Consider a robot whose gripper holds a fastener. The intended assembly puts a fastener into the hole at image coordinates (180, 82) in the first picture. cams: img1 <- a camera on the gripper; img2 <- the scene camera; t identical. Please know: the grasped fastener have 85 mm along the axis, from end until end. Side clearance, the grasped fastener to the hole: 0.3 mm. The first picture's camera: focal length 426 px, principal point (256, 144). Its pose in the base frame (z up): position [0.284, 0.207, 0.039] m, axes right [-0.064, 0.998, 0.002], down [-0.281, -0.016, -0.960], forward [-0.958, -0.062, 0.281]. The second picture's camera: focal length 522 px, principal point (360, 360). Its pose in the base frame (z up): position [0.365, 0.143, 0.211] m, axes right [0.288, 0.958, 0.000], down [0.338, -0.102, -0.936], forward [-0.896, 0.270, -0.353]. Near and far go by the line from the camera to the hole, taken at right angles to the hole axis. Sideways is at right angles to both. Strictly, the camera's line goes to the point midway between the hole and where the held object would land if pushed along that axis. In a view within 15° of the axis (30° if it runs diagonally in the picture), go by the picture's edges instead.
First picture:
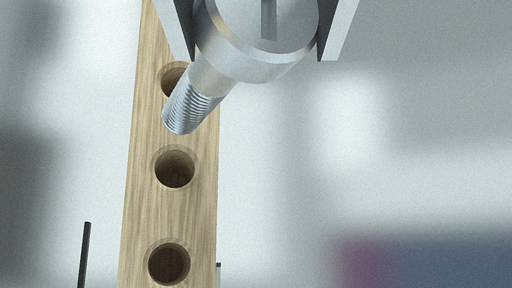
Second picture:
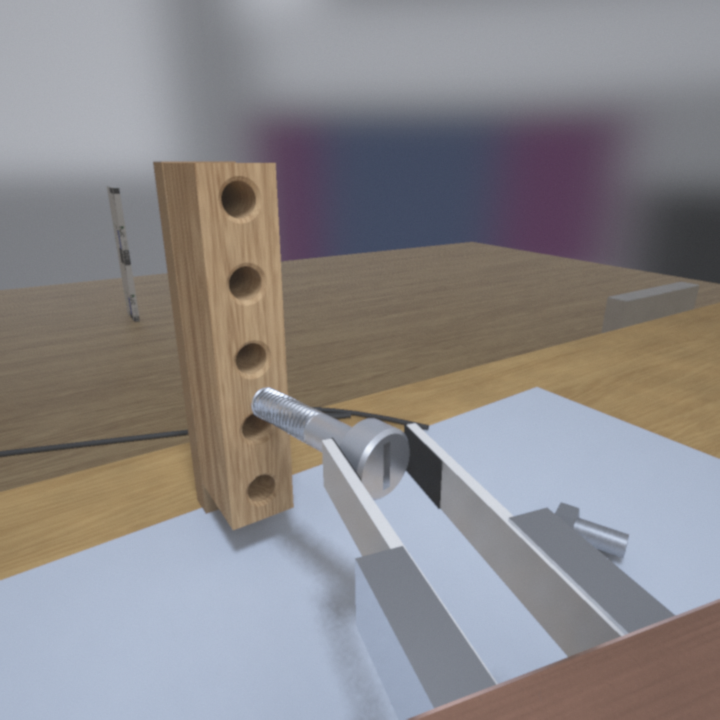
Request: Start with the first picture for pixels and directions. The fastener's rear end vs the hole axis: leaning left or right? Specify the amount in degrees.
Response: 11° right

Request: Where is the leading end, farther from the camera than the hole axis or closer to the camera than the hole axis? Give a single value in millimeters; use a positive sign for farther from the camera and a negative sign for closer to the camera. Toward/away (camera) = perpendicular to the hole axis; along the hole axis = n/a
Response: -19.6

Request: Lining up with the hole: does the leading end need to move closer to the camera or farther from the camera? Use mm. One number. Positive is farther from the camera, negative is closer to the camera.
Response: 19.6

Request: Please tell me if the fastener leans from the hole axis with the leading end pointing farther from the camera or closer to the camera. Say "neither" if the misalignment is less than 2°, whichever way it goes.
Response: neither
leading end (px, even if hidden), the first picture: (179, 117)
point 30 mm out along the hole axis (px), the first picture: (184, 49)
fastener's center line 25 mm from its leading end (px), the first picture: (197, 94)
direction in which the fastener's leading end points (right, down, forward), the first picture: [-0.40, 0.27, 0.88]
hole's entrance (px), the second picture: (252, 359)
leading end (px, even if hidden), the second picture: (263, 401)
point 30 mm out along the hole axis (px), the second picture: (278, 379)
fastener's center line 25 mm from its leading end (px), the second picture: (294, 417)
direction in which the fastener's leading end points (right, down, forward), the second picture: [-0.70, -0.25, 0.68]
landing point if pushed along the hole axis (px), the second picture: (256, 395)
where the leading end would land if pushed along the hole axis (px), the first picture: (178, 124)

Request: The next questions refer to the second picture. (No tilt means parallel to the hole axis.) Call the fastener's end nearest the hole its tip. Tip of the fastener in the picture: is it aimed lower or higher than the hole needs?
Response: lower

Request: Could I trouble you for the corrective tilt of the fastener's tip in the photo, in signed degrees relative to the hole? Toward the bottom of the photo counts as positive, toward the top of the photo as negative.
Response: -8°

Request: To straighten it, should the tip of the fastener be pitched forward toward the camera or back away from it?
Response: The tip should be pitched back away from the camera.

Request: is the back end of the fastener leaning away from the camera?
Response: yes
